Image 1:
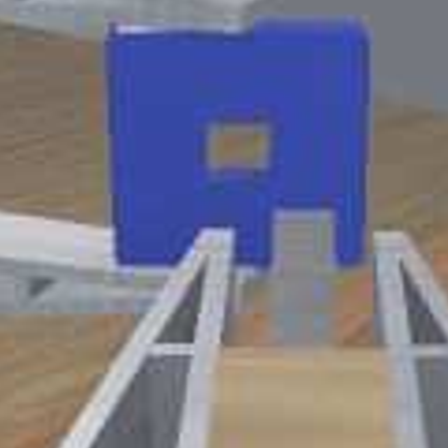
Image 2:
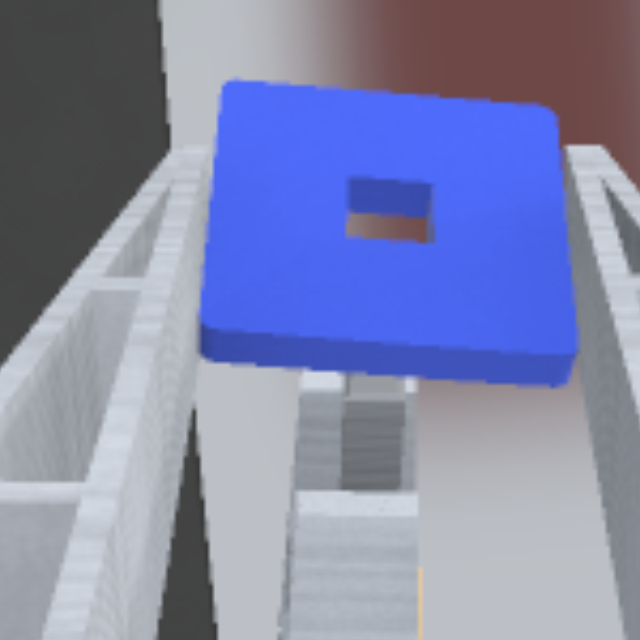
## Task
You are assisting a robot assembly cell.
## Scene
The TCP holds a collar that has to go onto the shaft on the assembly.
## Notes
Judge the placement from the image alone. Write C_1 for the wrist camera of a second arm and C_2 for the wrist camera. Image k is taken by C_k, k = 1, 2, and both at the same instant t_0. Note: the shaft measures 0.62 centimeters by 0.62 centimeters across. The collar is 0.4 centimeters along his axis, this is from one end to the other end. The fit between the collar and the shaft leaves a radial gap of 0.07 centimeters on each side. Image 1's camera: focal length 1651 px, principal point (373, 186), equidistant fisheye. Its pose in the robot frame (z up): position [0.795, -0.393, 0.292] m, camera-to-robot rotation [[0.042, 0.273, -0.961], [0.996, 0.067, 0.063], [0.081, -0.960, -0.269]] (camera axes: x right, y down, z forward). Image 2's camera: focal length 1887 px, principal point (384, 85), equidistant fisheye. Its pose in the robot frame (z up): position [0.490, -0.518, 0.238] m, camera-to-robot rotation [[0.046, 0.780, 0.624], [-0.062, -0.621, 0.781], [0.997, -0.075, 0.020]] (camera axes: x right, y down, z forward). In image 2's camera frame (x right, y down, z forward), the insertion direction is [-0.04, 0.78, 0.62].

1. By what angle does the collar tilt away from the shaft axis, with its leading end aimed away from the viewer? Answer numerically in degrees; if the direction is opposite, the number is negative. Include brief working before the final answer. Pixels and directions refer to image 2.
Leading end at (384, 244)
10 mm back along its center line: (398, 160)
If it were straight, that would be at (389, 158)
The difference has a component of 2.1 px toward the viewer
At about 7.73 px/mm, that's 2.1 / 7.73 = 0.3 mm
Its back end leans asin(0.3 / 10) = 2° that way, so its leading end points away from the viewer
Answer: 2

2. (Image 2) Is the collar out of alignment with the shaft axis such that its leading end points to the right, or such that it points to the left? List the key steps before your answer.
Leading end at (384, 244)
10 mm back along its center line: (398, 160)
If it were straight, that would be at (389, 158)
The difference has a component of 8.9 px to the right
At about 11.89 px/mm, that's 8.9 / 11.89 = 0.7 mm
Its back end leans asin(0.7 / 10) = 4° that way, so its leading end points to the left
Answer: Left

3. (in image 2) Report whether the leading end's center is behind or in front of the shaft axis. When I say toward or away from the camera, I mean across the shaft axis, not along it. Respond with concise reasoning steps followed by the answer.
Image 2: leading end at (384, 244), shaft at (375, 374)
Image 1: leading end at (238, 154), shaft at (303, 235)
Let g be the gap along the axis, d the offset away from image 2's camera, and s the offset to the right in image 2
s ≈ 0.3 mm
In image 2 it looks 11.4 mm out along the axis: 0.68 g + 0.73 d = 11.4
In image 1 it looks -8.0 mm across the axis (right is positive): 1.0 d - 0.04 s = -8.0
Solving: g = 25.3 mm, d = -8.0 mm
Answer: In front

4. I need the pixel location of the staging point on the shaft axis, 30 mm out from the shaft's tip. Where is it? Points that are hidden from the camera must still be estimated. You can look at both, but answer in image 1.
(304, 142)

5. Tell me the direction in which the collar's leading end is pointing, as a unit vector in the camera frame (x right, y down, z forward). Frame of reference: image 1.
[0.06, 0.42, -0.90]

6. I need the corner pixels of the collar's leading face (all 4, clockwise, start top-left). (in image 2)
(219, 113), (547, 141), (571, 390), (195, 363)

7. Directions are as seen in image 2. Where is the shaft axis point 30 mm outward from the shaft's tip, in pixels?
(387, 144)

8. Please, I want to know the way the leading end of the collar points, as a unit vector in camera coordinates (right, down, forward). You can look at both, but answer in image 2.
[-0.11, 0.76, 0.64]

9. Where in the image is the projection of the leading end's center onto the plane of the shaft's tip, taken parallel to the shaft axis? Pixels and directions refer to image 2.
(374, 433)

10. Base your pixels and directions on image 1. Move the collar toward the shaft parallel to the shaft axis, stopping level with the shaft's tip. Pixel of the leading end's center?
(228, 234)

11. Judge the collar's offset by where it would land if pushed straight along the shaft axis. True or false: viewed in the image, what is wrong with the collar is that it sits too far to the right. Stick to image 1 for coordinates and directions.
False

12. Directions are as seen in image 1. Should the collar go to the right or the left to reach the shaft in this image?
The right
